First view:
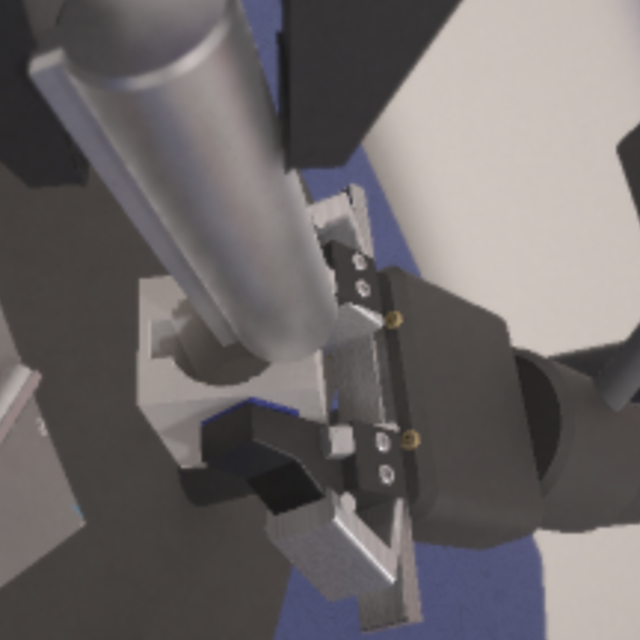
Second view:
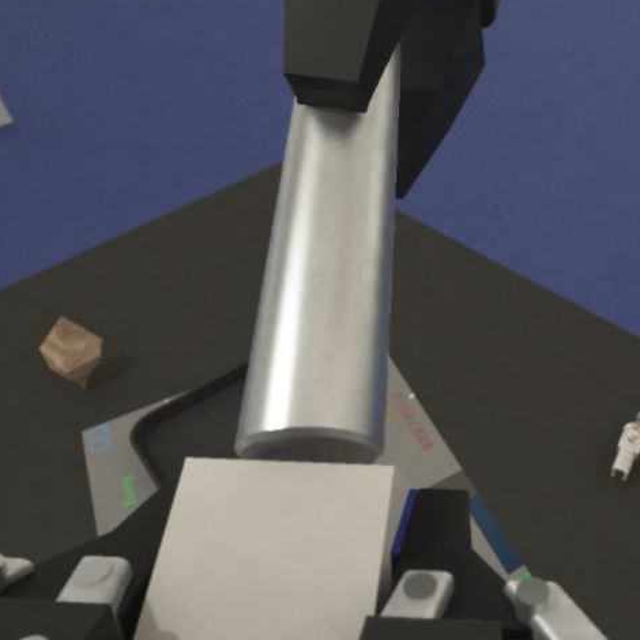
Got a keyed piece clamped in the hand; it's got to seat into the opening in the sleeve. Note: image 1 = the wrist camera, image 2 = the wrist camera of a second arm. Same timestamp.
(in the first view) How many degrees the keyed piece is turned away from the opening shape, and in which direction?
10.4° counterclockwise

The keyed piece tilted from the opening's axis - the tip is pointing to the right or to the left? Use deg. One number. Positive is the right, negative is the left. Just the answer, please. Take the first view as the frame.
5.4

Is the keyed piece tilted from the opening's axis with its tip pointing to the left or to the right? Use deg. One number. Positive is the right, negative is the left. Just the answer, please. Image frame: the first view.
5.4

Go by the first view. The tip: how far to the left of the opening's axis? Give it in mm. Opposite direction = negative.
-14

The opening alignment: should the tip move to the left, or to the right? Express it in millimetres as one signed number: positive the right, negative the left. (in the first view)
-14

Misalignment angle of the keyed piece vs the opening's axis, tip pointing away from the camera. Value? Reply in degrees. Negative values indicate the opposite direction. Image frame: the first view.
5.8

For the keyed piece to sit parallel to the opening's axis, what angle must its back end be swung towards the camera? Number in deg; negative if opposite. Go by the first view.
-5.8

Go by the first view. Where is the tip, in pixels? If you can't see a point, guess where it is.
(286, 314)

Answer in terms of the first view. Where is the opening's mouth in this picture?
(224, 330)

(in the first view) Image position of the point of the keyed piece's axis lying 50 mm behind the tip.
(235, 208)

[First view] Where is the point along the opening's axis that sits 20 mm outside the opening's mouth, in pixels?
(207, 285)

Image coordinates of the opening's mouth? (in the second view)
(326, 484)

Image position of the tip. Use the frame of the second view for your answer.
(311, 457)

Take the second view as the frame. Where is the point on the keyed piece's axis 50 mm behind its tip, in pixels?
(336, 211)

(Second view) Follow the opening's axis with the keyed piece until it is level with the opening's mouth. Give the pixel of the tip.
(308, 469)

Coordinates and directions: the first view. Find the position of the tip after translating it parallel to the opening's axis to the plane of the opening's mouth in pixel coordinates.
(287, 318)

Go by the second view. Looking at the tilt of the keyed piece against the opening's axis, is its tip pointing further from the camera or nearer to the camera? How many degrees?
Nearer, 6.1 deg

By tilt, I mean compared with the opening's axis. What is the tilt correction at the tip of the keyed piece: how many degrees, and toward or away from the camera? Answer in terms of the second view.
6.1° away from the camera

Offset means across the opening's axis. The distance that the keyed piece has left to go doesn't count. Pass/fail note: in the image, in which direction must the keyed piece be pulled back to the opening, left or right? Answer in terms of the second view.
Right

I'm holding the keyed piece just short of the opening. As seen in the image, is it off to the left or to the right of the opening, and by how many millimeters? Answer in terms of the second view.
To the left, 3 mm
